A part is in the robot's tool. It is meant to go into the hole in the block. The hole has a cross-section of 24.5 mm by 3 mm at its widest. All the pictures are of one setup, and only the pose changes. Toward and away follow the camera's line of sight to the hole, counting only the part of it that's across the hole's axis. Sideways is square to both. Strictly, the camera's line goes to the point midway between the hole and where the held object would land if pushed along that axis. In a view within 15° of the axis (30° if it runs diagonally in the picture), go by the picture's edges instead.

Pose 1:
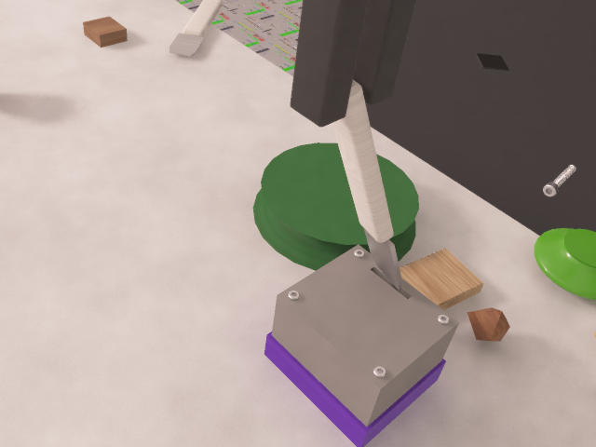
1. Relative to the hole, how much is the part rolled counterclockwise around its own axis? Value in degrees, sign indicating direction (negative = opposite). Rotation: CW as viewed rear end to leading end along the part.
-14.5
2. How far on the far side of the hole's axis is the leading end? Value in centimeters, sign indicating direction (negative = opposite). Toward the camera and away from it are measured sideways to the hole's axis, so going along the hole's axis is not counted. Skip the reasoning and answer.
0.10
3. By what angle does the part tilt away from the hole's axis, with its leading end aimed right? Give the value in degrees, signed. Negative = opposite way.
17.9
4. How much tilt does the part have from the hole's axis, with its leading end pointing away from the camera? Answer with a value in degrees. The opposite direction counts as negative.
12.9
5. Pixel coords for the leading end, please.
[388, 277]
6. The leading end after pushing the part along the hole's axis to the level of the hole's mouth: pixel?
[387, 280]
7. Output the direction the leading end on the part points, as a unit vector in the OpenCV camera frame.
[0.25, 0.64, 0.72]

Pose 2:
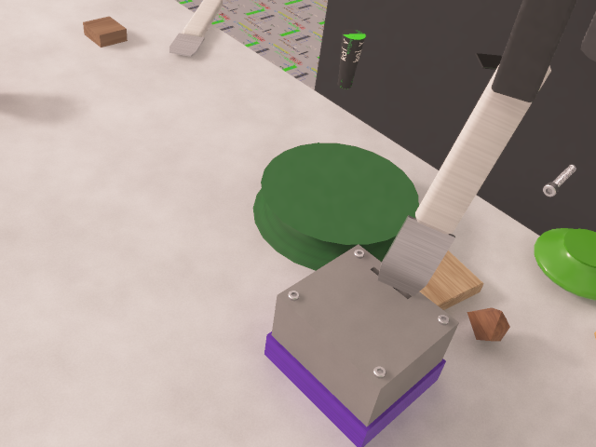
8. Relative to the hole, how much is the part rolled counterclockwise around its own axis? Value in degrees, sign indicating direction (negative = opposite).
35.9
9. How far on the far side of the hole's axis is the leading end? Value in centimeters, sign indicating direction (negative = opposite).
-0.53
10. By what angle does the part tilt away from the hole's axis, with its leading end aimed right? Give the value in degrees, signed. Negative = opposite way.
-10.7
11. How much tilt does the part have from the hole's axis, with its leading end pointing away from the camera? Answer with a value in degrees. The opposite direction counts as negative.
-18.2
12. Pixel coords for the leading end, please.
[395, 287]
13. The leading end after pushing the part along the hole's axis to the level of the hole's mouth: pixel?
[394, 292]
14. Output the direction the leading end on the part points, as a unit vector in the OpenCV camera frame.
[-0.38, 0.82, 0.43]

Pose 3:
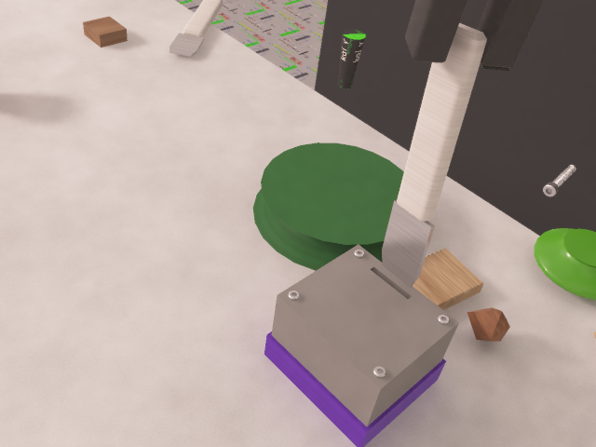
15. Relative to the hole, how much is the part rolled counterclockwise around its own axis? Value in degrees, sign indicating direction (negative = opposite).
-8.2
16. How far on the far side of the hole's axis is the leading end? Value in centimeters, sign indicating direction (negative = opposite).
-0.14
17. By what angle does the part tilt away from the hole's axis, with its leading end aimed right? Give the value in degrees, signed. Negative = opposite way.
2.0
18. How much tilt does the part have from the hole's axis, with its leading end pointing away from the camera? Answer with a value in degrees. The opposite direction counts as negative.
-8.7
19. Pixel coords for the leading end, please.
[396, 276]
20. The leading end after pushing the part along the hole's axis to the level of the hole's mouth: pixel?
[393, 285]
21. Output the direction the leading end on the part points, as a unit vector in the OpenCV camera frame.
[-0.13, 0.83, 0.54]

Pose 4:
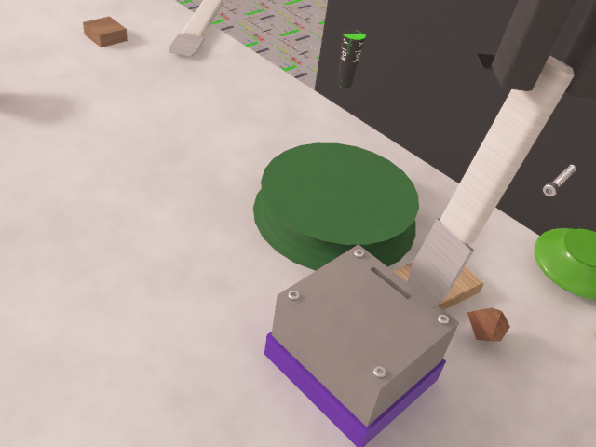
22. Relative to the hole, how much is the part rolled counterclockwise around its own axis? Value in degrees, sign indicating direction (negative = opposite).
-15.7
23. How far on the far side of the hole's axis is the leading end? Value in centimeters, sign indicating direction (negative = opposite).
-0.54
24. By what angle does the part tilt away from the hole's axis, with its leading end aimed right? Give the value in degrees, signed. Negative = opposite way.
-8.5
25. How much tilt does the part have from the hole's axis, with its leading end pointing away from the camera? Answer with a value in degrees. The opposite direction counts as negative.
-15.5
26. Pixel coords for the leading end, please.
[419, 295]
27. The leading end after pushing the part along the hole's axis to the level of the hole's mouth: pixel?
[417, 300]
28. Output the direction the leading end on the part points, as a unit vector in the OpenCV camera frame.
[-0.34, 0.81, 0.47]

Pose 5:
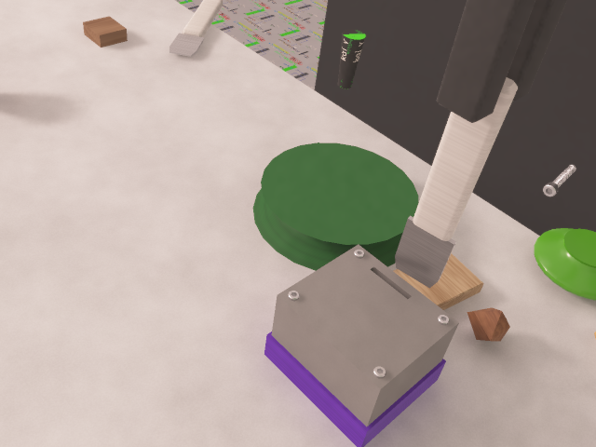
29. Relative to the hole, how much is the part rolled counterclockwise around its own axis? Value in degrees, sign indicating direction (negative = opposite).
11.4
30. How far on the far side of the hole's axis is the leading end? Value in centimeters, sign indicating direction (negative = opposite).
0.64
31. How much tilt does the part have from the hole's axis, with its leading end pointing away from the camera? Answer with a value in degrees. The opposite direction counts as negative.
6.8
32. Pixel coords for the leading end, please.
[413, 277]
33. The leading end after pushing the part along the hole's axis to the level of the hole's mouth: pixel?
[412, 280]
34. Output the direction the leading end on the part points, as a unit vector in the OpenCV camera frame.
[-0.09, 0.65, 0.75]

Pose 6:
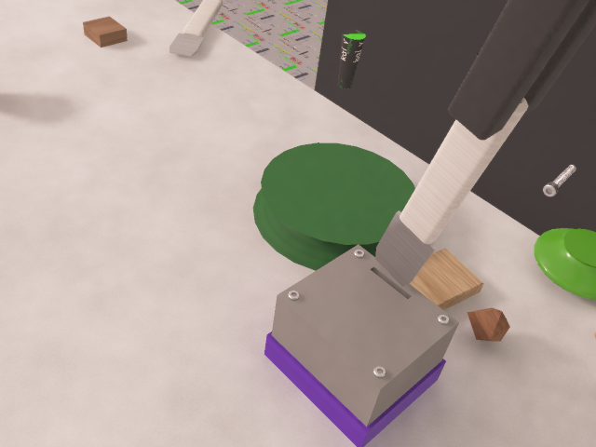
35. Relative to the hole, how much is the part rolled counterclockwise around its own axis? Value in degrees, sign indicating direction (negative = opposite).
-0.2
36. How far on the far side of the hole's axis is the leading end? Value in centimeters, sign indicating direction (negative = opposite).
0.23
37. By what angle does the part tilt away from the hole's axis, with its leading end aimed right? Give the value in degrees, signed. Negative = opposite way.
-9.2
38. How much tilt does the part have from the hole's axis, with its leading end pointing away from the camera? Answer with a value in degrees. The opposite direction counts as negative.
8.7
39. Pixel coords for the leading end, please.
[389, 272]
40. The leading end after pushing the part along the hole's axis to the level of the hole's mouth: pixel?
[387, 278]
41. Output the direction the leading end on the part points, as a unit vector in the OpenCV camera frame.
[-0.21, 0.58, 0.79]

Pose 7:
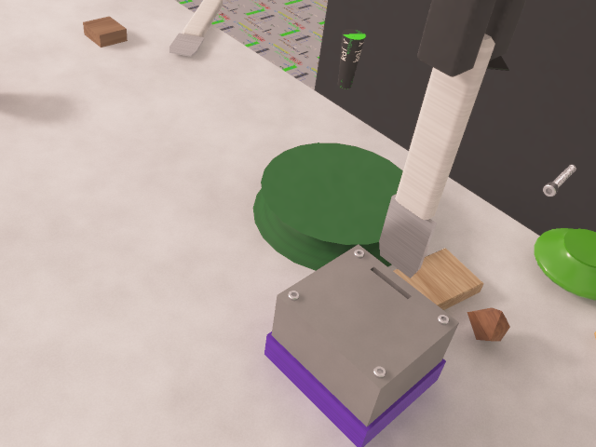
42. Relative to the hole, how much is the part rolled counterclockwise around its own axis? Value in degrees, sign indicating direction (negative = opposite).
0.0
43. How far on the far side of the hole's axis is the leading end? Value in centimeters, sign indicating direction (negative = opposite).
0.00
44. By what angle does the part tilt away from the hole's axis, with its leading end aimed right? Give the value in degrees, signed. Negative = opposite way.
0.0
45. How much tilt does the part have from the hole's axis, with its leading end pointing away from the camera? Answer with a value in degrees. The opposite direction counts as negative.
0.0
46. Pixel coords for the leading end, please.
[395, 266]
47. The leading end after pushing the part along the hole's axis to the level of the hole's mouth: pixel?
[390, 282]
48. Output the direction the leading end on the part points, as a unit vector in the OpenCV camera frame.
[-0.11, 0.74, 0.67]

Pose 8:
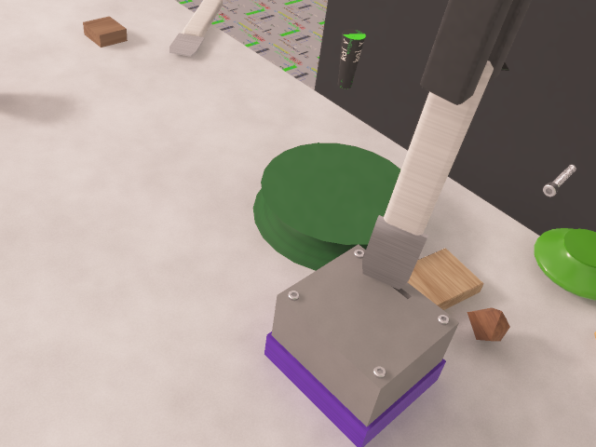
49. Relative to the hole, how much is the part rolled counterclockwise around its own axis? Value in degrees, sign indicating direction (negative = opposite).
23.6
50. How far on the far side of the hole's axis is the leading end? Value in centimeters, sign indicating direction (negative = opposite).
-0.27
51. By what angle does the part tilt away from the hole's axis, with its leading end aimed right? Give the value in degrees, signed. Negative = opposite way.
-3.4
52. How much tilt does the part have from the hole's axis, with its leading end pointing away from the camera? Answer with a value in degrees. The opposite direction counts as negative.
-2.0
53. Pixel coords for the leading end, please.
[381, 281]
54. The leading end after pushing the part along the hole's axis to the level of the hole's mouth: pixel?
[380, 283]
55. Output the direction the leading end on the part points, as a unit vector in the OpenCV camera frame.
[-0.18, 0.74, 0.65]
